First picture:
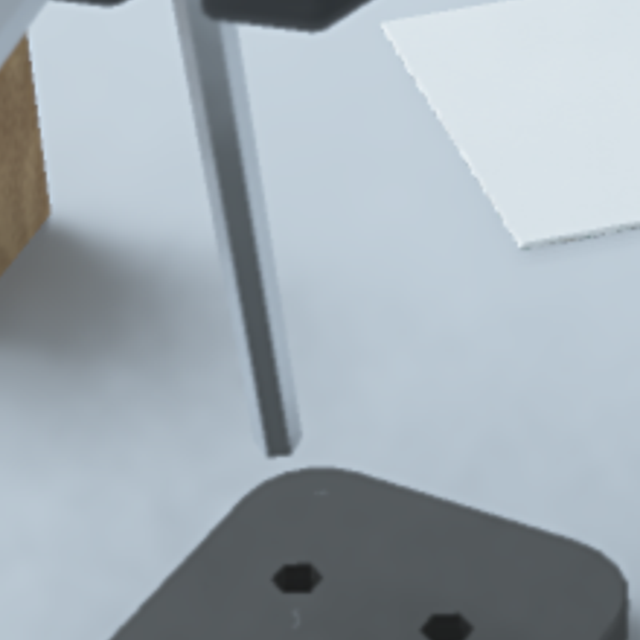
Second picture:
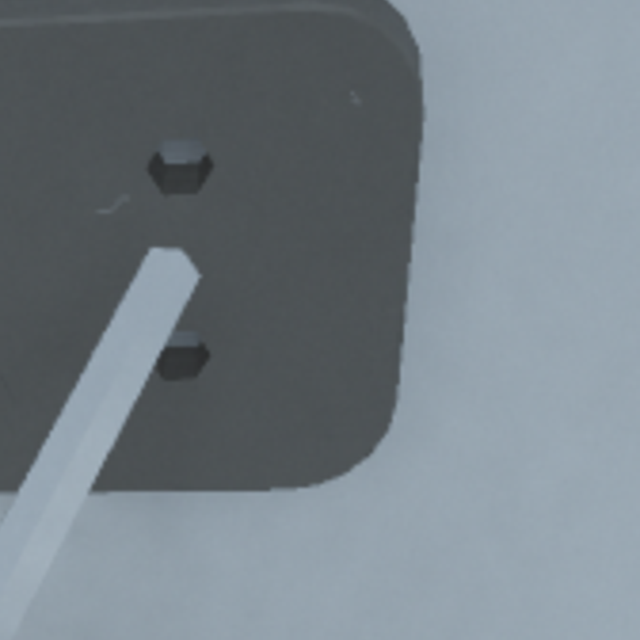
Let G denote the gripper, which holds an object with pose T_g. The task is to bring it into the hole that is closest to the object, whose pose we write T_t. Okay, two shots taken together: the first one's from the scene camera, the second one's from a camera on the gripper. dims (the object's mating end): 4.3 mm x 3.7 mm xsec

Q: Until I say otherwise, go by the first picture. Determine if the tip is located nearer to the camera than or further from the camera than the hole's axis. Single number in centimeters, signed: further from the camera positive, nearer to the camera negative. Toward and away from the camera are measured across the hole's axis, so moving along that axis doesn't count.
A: +0.04

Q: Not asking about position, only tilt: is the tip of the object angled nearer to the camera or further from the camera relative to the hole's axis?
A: Further

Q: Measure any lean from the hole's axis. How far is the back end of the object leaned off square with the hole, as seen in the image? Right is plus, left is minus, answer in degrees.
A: -3°

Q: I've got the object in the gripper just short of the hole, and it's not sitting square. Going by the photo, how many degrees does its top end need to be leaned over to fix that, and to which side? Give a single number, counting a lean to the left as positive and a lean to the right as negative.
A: -3°
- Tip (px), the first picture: (278, 441)
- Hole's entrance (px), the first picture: (297, 578)
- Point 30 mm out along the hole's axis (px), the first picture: (275, 305)
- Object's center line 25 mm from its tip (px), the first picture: (248, 264)
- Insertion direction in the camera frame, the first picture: [0.07, 0.84, 0.54]
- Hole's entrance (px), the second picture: (180, 167)
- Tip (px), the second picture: (170, 270)
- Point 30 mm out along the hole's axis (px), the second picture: (160, 405)
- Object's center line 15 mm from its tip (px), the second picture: (91, 419)
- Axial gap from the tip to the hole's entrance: 1.54 cm
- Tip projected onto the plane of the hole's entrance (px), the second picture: (179, 156)
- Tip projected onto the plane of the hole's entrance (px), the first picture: (289, 576)

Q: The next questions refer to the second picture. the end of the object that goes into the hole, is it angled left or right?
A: right
